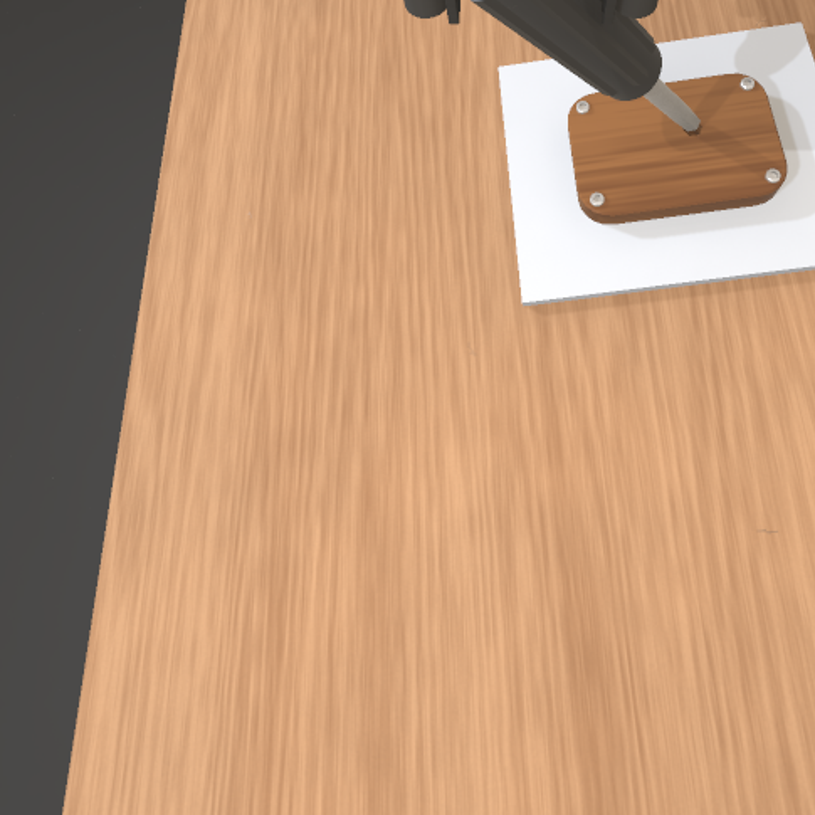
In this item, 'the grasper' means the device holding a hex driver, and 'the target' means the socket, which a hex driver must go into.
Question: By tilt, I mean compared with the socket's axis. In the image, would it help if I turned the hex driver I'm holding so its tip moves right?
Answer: No
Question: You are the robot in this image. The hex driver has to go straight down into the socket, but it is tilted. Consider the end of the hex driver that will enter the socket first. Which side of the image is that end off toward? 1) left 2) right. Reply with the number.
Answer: 2
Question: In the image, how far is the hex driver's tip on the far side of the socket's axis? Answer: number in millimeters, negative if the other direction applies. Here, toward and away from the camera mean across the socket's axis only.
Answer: 0.1
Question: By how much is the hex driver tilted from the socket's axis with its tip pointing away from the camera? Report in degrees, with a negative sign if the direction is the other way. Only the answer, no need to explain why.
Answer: 21
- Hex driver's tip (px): (691, 123)
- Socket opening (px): (692, 127)
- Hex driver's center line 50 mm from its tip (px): (635, 73)
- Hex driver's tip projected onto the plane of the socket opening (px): (690, 126)
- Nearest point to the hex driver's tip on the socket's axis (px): (693, 123)
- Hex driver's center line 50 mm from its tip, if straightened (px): (722, 15)
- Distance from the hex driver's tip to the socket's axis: 0.7 mm
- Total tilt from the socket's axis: 28 degrees
